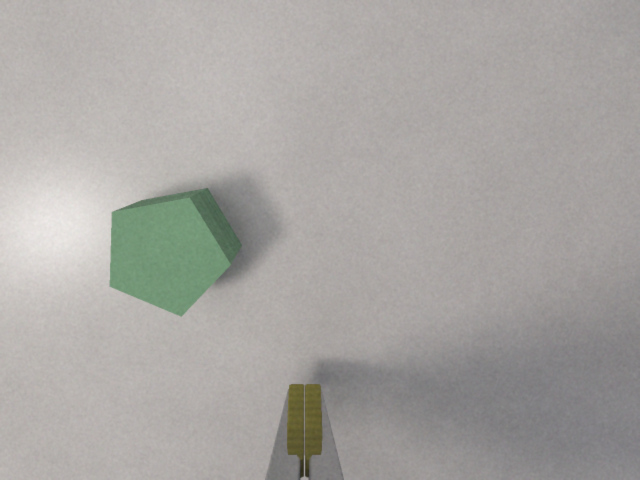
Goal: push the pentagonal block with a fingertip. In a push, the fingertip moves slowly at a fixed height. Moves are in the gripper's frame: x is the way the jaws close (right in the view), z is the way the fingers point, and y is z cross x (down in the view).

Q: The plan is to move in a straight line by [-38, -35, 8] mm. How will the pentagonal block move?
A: It slides, and turns clockwise by about 20° (seen from above).

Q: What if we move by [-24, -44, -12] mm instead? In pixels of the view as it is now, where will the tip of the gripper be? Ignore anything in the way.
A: [211, 305]

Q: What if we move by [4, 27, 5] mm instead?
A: [316, 436]

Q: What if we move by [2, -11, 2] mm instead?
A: [309, 363]
